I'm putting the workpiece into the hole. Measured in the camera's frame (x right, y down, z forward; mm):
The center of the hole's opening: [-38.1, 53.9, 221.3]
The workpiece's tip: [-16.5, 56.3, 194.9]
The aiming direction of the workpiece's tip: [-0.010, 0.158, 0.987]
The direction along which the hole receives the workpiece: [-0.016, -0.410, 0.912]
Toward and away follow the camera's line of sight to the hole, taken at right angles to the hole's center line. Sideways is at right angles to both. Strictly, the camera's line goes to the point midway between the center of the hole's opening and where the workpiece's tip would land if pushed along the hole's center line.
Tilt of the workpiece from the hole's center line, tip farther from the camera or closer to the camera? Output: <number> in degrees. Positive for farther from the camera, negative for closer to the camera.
33

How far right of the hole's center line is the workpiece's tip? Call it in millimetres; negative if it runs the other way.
19.2

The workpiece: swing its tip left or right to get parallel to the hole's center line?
Left

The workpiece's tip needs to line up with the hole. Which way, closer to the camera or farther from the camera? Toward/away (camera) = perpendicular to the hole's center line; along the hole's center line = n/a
Farther
